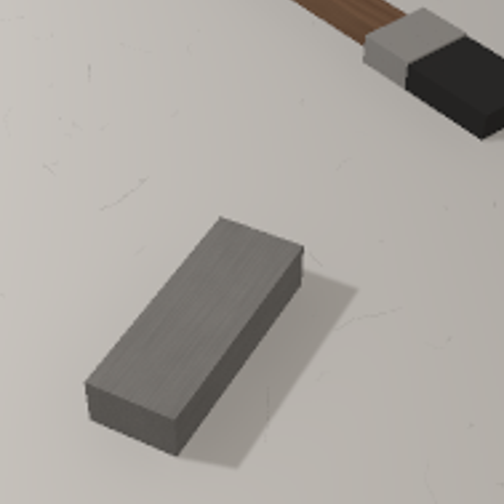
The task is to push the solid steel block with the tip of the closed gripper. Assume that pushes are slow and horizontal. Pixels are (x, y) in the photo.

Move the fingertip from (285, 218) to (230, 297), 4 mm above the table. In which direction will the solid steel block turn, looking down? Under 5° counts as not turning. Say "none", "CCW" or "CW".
none
